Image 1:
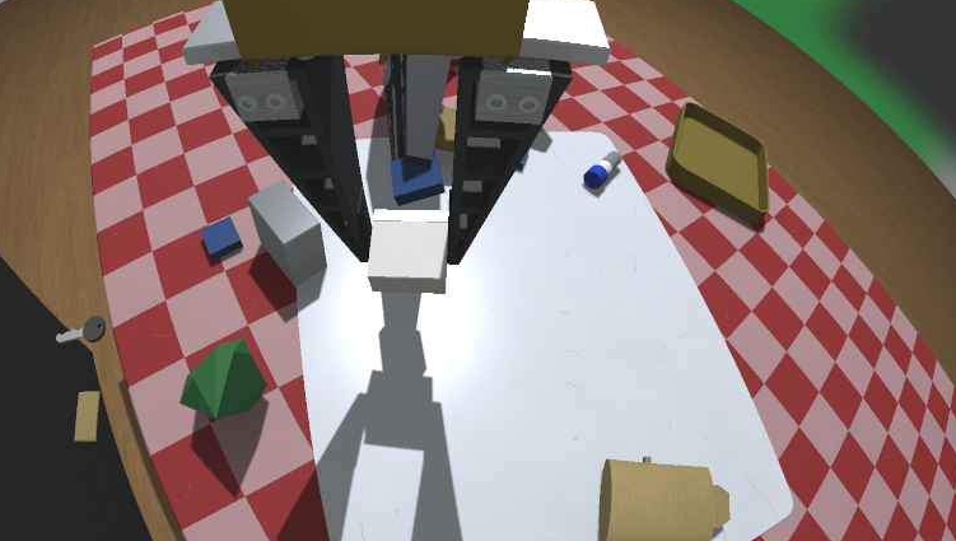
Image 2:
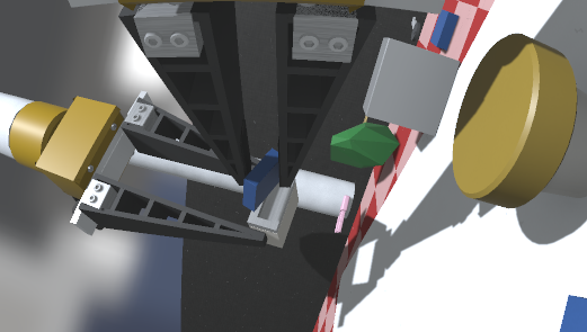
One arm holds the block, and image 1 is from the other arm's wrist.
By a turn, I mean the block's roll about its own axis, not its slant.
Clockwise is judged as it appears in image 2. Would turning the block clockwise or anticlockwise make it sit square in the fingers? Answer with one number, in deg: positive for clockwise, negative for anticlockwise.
-30

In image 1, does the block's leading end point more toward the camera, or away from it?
Toward
